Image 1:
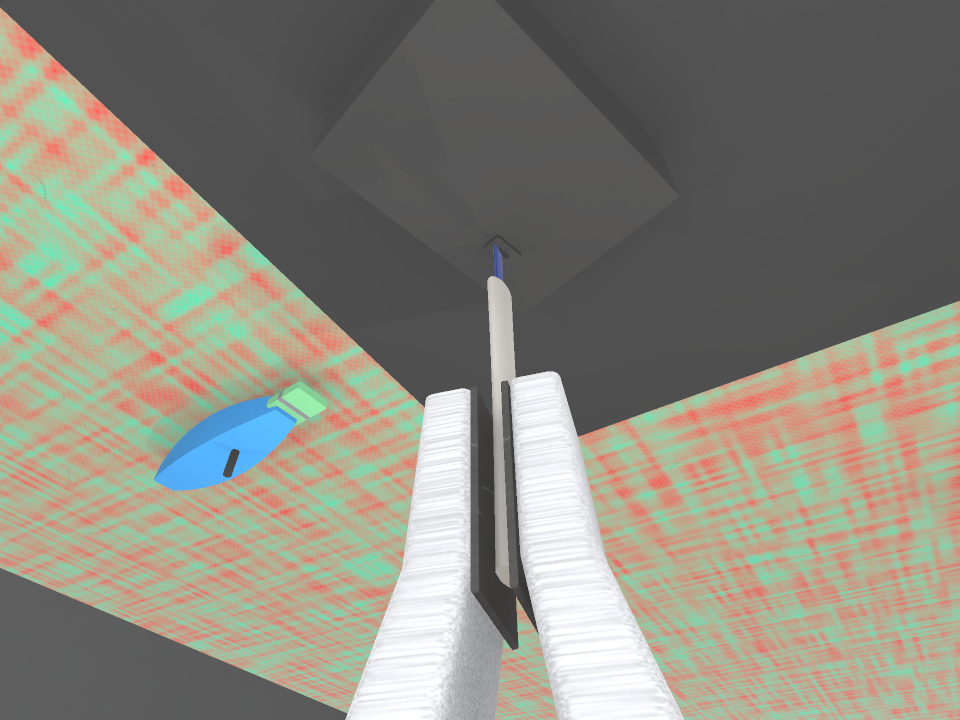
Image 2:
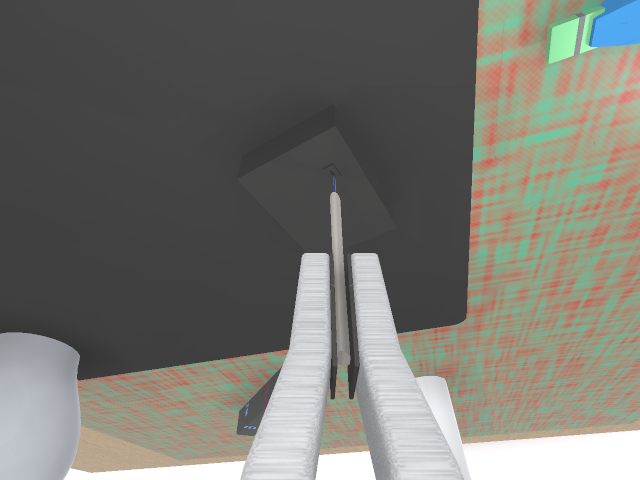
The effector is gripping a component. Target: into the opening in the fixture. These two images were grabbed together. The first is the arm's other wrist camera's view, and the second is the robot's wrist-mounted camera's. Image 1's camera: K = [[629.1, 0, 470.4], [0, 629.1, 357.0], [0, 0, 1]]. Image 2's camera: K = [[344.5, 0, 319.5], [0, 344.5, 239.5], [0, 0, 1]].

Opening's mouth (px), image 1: (502, 252)
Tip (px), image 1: (497, 250)
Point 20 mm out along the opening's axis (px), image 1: (503, 309)
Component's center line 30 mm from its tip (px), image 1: (502, 343)
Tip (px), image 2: (334, 178)
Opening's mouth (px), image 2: (332, 173)
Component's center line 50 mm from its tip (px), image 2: (338, 274)
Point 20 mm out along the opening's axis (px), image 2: (334, 206)
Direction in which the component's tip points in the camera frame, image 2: [0.00, -0.72, 0.69]
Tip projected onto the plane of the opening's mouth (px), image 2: (334, 177)
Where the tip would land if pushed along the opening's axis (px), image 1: (497, 247)

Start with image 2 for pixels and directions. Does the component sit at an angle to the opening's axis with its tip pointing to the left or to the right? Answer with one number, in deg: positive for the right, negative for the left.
1

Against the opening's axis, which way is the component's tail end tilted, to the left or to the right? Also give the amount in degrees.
Left, 1°

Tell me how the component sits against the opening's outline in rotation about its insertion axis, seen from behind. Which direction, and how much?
Clockwise, 21 degrees

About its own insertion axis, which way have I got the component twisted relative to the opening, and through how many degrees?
Clockwise, through 21 degrees.

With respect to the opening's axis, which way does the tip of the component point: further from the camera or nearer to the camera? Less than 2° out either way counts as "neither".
neither

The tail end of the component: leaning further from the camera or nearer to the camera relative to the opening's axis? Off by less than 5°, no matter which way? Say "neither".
neither

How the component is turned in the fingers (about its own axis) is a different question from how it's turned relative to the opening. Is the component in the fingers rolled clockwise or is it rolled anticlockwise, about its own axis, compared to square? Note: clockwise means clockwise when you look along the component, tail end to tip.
Anticlockwise

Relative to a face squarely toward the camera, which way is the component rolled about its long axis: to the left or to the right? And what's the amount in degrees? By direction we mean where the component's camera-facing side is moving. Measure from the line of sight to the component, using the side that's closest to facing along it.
Unclear from this view: probably between 25° left and 8° right. I'd look again from closer, or from another side.

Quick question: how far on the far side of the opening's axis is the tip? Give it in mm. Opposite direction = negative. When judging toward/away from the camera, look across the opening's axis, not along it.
2

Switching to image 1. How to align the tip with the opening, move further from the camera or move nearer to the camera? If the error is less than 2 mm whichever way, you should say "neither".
neither

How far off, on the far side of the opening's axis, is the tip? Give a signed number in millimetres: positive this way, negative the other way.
-1
